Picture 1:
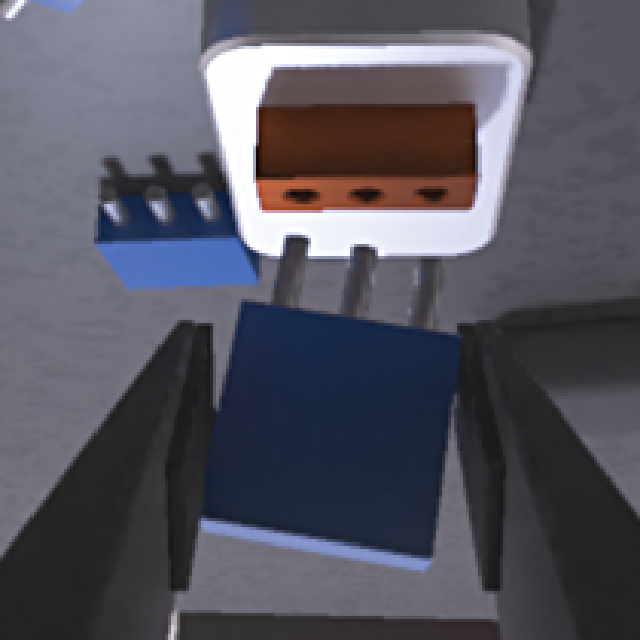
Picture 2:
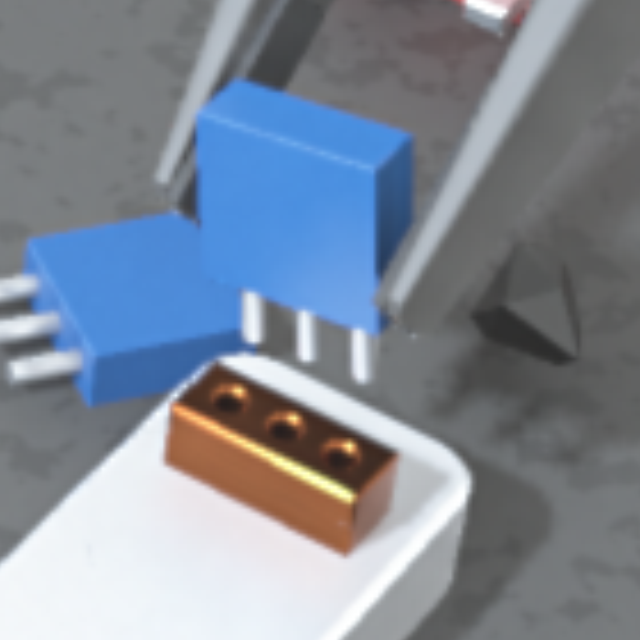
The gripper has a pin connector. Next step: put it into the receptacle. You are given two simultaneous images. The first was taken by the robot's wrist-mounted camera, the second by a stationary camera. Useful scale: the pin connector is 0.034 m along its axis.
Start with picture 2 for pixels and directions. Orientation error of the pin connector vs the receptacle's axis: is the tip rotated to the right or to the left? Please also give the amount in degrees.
right, 9°
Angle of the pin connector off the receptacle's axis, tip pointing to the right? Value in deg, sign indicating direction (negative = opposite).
9
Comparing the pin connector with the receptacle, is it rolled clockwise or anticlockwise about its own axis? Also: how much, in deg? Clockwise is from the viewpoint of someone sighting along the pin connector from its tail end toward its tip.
clockwise, 1°
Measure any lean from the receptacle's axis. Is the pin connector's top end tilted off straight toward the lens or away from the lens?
Away from the lens, 4 degrees.
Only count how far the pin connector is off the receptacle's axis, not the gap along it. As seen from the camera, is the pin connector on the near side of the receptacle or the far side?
far
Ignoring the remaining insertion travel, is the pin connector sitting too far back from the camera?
Yes.
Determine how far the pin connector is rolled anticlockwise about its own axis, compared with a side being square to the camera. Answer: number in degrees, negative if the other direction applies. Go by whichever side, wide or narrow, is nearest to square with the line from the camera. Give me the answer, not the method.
-33
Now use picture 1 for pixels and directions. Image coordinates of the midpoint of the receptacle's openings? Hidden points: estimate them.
x=366, y=195
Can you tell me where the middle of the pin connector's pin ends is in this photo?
x=364, y=248
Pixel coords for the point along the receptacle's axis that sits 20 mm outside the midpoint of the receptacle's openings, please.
x=368, y=353
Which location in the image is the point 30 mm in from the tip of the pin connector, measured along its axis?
x=320, y=506
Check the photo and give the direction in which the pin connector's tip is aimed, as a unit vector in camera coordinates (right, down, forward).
[0.17, -0.89, 0.43]
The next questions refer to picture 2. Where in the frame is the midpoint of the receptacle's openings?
x=284, y=427
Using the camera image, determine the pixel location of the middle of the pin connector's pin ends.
x=310, y=354
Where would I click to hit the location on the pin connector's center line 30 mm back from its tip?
x=304, y=151
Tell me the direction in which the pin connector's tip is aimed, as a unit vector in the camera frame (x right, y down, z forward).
[0.07, 0.85, 0.52]
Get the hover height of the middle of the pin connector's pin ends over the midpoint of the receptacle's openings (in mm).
8.7 mm
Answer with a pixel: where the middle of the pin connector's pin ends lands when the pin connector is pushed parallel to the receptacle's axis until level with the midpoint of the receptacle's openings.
x=301, y=406
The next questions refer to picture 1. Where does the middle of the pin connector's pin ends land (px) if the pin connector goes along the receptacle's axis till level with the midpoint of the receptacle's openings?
x=364, y=180
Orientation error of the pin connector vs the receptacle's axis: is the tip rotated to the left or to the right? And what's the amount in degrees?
right, 10°
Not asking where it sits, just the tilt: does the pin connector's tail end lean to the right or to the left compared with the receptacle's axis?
left
